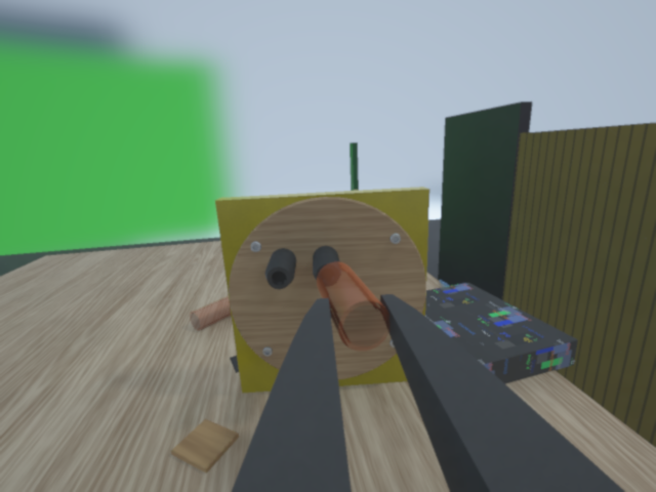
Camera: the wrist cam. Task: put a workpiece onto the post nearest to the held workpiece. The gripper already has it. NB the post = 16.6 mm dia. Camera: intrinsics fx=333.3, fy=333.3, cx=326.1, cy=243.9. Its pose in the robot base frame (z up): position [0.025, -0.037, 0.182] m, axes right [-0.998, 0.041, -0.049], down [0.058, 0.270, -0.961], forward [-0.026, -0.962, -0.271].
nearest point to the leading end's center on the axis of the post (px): (328, 280)
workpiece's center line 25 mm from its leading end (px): (347, 298)
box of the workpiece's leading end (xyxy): [316, 261, 354, 298]
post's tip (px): (327, 275)
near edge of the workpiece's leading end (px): (332, 262)
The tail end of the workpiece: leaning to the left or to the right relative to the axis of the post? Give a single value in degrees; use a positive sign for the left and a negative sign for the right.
-8
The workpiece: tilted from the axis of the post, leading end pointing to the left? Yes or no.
yes
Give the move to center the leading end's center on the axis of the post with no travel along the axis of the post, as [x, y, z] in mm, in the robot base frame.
[3.8, 0.0, 0.2]
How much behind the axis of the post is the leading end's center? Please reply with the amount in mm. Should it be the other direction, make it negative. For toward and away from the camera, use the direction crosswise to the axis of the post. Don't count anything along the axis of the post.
1
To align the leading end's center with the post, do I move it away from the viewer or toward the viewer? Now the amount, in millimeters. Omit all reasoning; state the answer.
toward, 1 mm
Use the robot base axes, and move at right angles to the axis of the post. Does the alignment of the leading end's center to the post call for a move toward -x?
no
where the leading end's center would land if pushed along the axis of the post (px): (334, 275)
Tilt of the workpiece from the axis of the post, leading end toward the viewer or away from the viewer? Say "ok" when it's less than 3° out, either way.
ok
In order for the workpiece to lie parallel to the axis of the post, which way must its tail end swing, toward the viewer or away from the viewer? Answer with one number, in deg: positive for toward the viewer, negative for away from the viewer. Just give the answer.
-1
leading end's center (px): (335, 280)
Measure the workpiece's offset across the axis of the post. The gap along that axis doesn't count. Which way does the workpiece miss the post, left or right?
right
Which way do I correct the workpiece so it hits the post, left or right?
left
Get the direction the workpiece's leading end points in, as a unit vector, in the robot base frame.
[0.14, -0.99, -0.04]
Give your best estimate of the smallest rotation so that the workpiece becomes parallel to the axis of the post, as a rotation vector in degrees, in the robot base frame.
[-2, 0, -8]
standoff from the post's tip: 7 mm
